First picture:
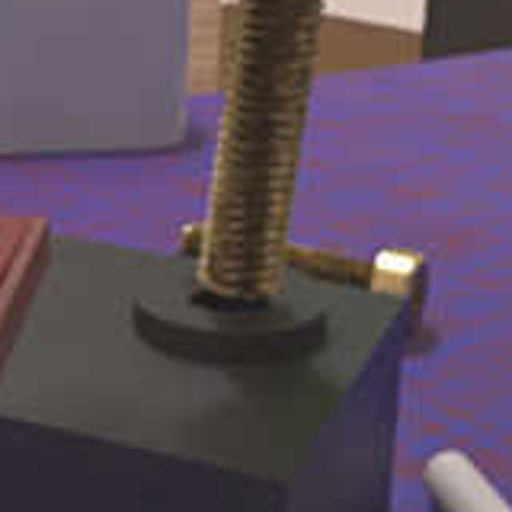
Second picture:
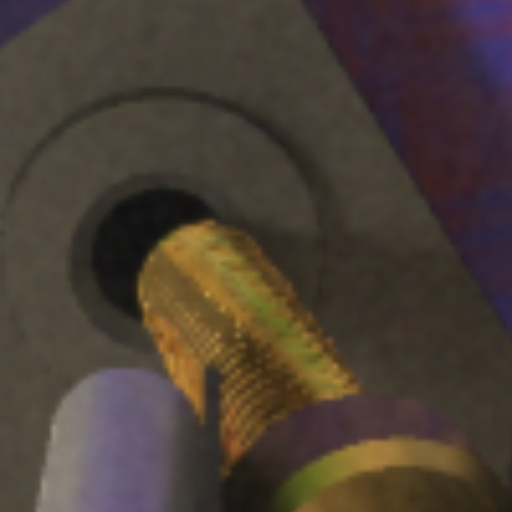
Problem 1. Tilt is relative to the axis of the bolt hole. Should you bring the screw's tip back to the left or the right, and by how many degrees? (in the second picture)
The right, 7.7°
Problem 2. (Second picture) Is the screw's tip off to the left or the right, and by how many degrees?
The left, 7.7°
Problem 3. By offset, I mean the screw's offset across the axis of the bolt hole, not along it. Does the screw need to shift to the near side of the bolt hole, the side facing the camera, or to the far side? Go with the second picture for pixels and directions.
near
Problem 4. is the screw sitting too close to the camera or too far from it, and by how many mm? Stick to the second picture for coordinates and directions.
too far from the camera, 1.6 mm
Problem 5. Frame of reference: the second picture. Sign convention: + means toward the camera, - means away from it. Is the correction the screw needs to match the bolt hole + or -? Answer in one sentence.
The correction is +.
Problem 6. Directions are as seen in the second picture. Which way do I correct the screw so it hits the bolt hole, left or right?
left
